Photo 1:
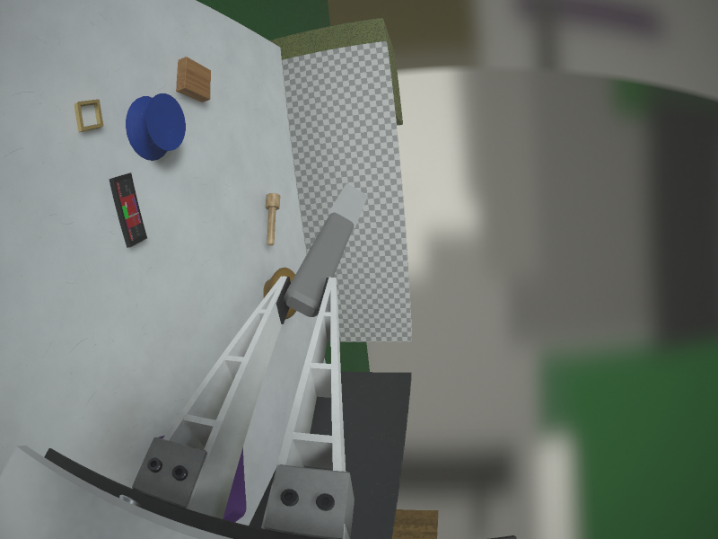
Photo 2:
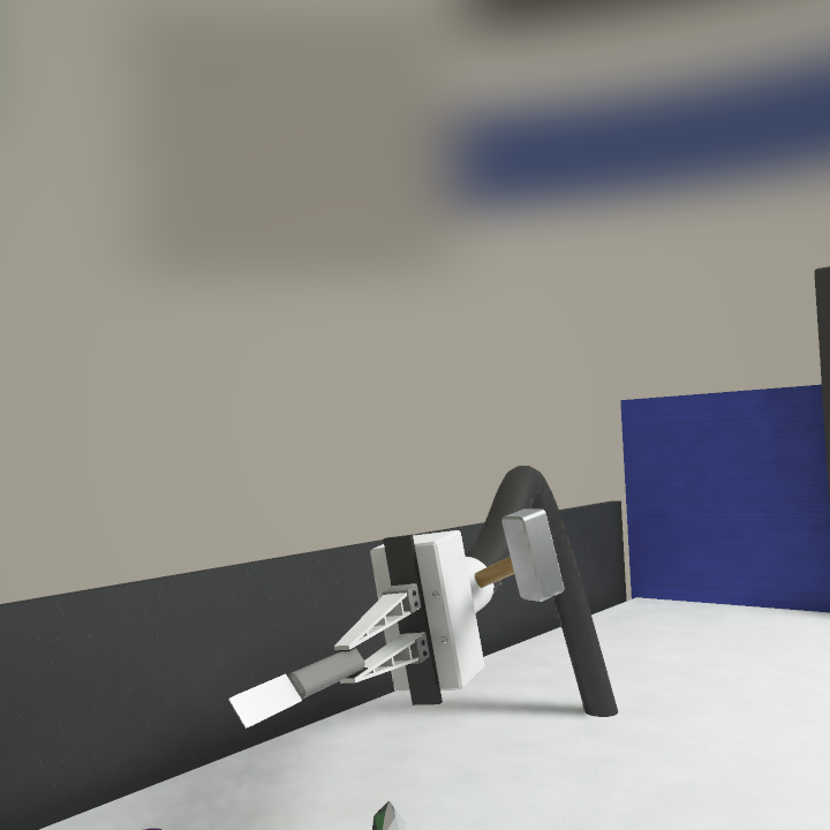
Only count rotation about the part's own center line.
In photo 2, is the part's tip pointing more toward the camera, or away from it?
Toward
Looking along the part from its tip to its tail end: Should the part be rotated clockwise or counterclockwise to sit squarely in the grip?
Clockwise
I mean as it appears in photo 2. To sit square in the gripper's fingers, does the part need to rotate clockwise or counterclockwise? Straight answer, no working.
Clockwise
